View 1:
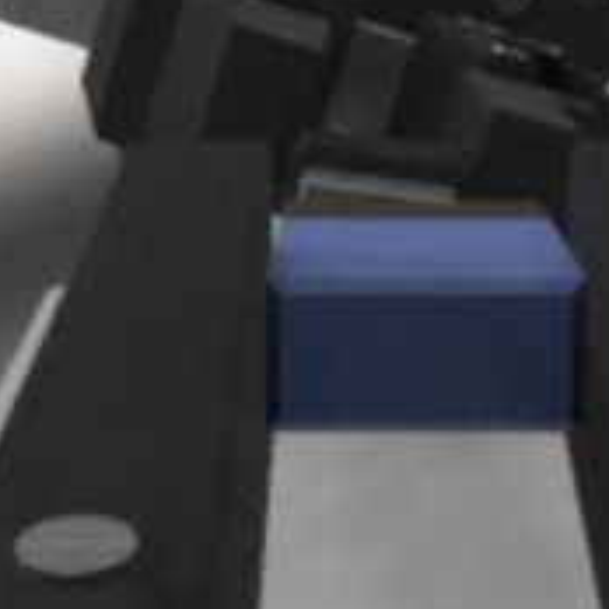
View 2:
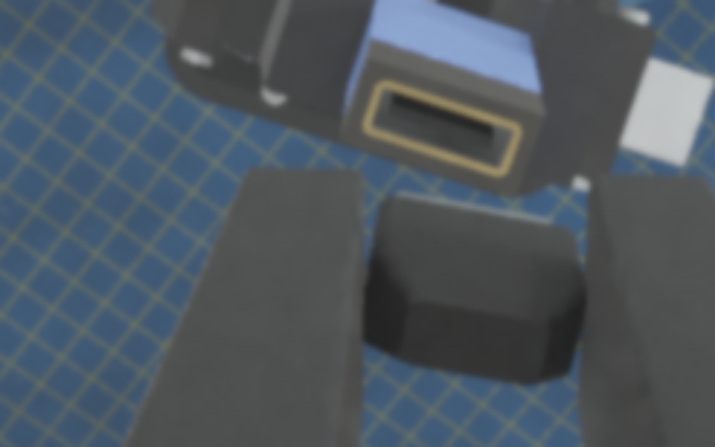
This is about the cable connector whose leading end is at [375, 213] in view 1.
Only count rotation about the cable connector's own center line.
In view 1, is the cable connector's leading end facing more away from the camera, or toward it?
toward
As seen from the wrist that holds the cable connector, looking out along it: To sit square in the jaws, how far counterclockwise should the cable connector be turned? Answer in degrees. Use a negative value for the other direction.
+10
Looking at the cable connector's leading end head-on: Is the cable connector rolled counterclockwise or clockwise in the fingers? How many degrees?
counterclockwise, 10 deg
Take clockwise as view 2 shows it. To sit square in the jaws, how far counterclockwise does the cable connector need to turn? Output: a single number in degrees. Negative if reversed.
+10
